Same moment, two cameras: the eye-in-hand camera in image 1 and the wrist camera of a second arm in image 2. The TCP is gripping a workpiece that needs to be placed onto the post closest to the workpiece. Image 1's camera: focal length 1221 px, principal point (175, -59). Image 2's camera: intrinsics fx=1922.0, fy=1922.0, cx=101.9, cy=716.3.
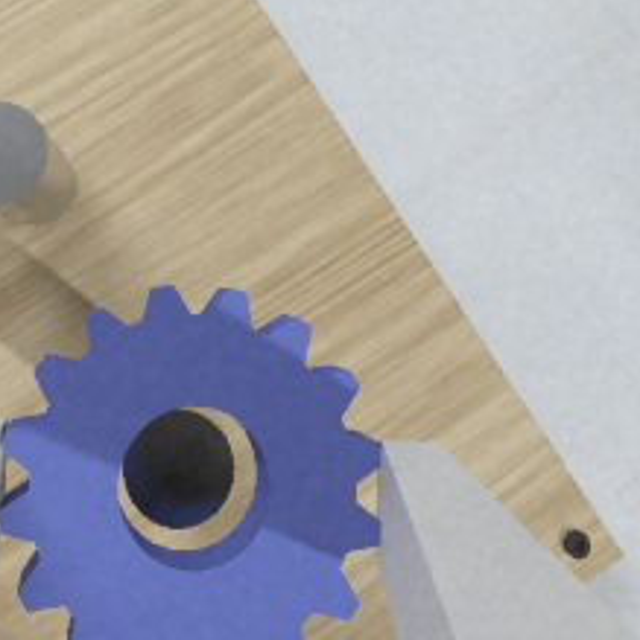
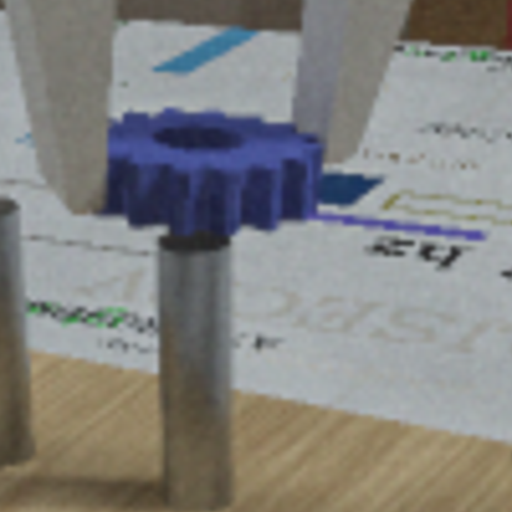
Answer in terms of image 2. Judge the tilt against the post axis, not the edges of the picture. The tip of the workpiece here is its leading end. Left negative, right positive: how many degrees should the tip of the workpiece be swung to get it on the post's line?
4°

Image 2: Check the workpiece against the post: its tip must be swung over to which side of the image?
Right

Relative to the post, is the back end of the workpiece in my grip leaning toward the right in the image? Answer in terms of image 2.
Yes

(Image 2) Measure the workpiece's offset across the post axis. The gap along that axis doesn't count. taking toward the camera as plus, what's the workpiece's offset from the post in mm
-1 mm

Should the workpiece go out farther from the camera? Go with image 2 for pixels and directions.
No
